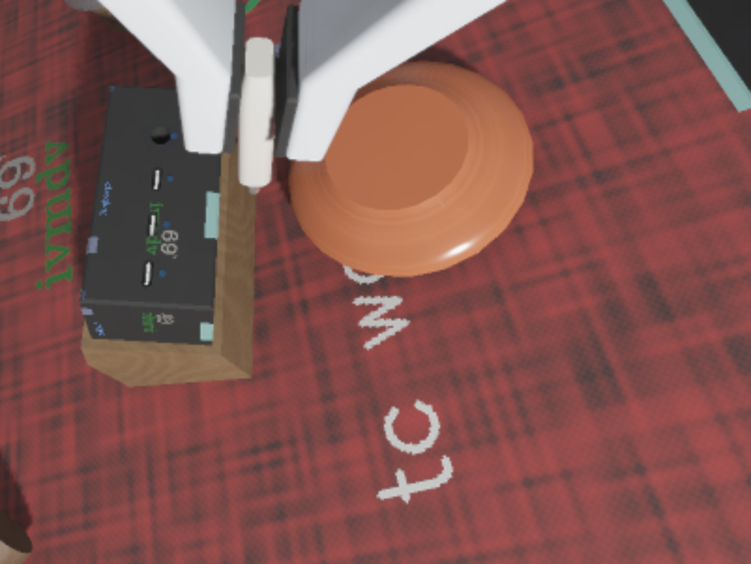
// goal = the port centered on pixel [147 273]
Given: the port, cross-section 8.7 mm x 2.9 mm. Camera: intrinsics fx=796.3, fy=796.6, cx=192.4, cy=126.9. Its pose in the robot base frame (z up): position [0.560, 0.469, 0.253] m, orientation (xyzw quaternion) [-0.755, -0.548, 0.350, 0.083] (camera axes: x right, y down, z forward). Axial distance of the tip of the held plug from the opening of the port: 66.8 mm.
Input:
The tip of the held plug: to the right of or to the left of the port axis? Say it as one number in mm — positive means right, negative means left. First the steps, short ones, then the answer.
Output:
Leading end at [254, 177], port at [147, 273]
Gap along the axis ≈ 66.8 mm
Pushed straight in, it lands at [239, 291]
Its miss has a component of 91.5 px right
Scale that way ≈ 3.47 px/mm
Offset = 91.5 / 3.47 = 26.4 mm
Answer: 26.4
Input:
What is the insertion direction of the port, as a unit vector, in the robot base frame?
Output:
[-0.10, -0.43, -0.90]
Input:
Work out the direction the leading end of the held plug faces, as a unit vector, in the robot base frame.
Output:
[-0.09, -0.39, -0.92]
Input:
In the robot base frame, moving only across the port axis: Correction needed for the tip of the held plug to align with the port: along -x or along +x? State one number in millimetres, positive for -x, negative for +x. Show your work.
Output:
Move right ≈ -26.4 mm, along [0.15, 0.89, -0.44]
Move to the far side ≈ 5.6 mm, along [-0.98, 0.18, 0.03]
x: -26.4 × 0.15 + 5.6 × -0.98 = -9.4 mm
Answer: 9.4
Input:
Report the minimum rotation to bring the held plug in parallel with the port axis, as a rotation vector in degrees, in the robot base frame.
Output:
[-2, 1, 0]
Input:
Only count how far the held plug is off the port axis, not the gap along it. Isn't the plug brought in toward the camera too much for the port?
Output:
Yes
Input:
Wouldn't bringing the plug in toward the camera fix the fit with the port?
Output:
No
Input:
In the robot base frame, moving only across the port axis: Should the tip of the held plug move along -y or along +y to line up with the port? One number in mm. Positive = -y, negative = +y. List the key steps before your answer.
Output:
Move right ≈ -26.4 mm, along [0.15, 0.89, -0.44]
Move to the far side ≈ 5.6 mm, along [-0.98, 0.18, 0.03]
y: -26.4 × 0.89 + 5.6 × 0.18 = -22.5 mm
Answer: 22.5
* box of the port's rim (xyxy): [141, 259, 153, 287]
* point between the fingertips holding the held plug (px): [255, 108]
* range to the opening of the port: 23.5 cm
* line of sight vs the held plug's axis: 29°
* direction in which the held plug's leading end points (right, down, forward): [0.04, 0.54, 0.84]
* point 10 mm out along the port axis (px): [145, 259]
